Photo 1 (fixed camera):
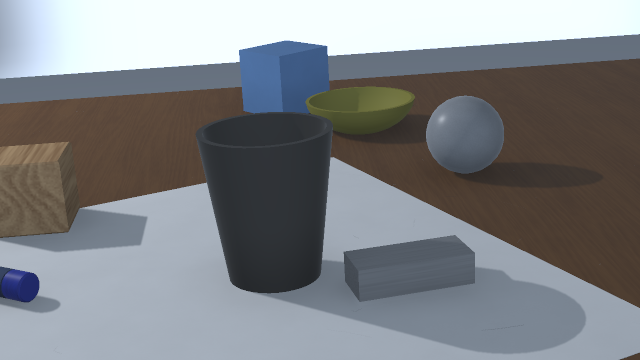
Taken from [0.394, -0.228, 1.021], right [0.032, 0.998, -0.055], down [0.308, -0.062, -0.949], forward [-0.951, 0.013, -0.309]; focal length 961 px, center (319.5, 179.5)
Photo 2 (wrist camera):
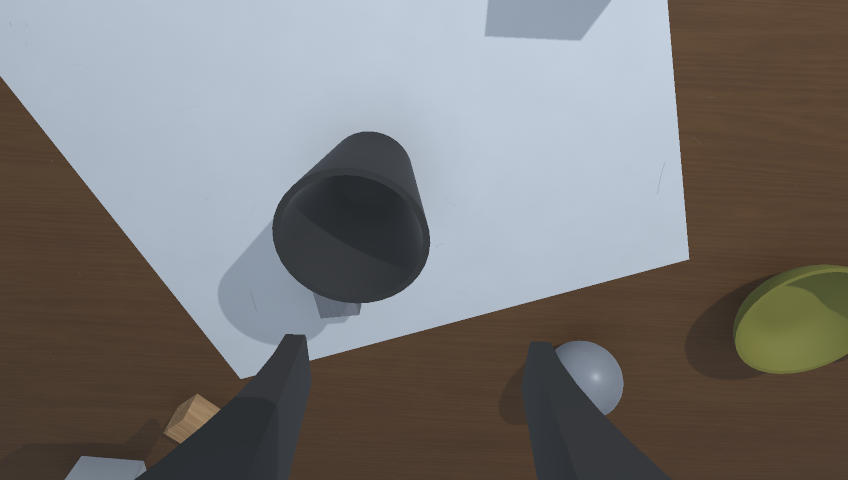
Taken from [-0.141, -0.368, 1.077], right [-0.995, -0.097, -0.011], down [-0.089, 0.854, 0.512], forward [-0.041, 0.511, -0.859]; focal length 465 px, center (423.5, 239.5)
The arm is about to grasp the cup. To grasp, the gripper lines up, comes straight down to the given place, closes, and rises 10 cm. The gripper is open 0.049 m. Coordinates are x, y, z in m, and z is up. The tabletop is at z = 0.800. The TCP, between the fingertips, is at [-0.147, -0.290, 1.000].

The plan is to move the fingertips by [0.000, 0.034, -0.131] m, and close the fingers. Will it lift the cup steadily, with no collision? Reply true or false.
true
